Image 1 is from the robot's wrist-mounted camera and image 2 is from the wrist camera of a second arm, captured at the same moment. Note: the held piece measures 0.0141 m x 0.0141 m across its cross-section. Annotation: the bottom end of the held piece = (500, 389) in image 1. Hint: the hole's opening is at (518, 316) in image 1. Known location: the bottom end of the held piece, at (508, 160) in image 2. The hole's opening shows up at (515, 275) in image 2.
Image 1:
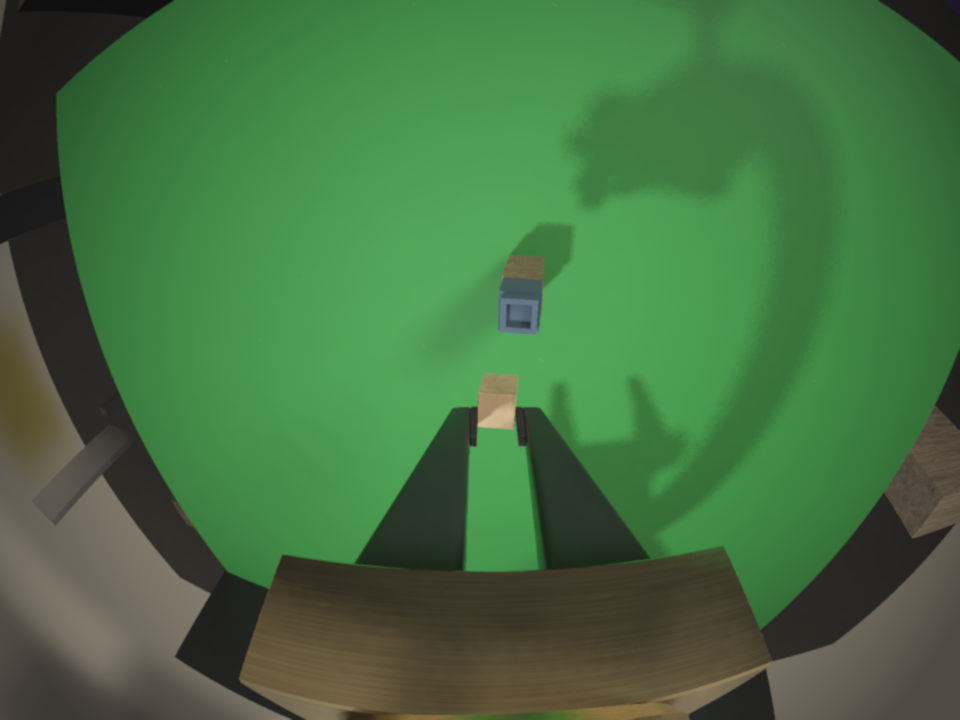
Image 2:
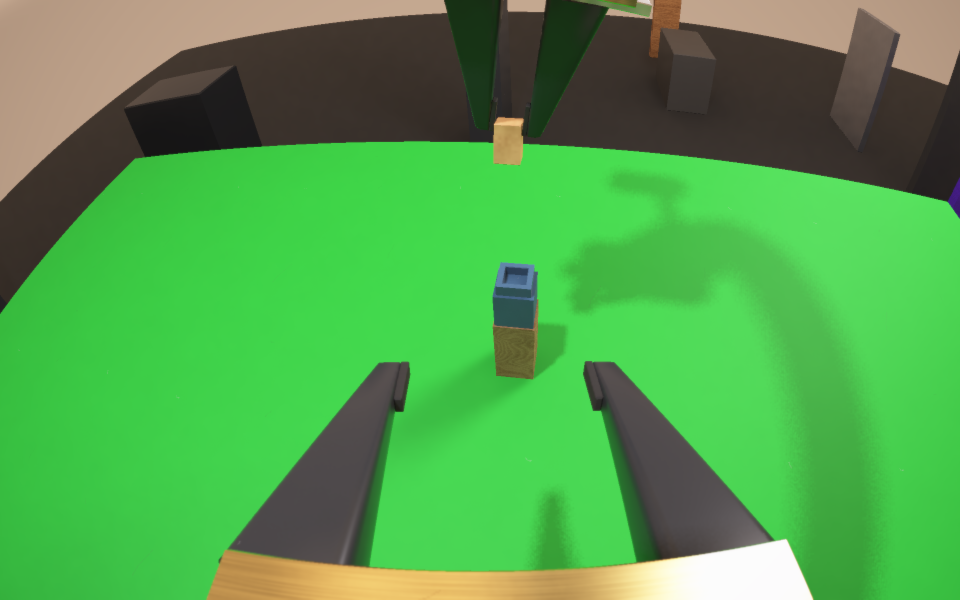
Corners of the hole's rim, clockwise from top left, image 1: (506, 304), (531, 306), (530, 328), (505, 327)
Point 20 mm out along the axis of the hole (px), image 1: (516, 330)
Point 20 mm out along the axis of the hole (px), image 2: (514, 252)
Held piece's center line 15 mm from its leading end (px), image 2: (508, 134)
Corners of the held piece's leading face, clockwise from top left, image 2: (497, 155), (522, 156), (519, 165), (493, 163)
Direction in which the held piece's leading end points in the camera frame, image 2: [0.01, 0.80, 0.59]
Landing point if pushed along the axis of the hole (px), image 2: (512, 272)
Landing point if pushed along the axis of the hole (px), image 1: (515, 313)
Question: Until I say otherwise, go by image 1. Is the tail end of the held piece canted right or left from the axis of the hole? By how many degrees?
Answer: 0°
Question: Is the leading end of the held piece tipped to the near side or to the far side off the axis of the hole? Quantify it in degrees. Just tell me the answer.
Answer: 11° to the far side
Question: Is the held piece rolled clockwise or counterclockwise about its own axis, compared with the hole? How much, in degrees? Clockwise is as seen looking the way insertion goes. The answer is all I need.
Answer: 0°
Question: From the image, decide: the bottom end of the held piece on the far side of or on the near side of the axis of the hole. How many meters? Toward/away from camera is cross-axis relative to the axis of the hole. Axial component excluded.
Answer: 0.002 m to the near side
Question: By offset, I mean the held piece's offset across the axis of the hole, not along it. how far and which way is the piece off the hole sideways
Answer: 3 mm left
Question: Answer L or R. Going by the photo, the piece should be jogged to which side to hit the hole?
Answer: R
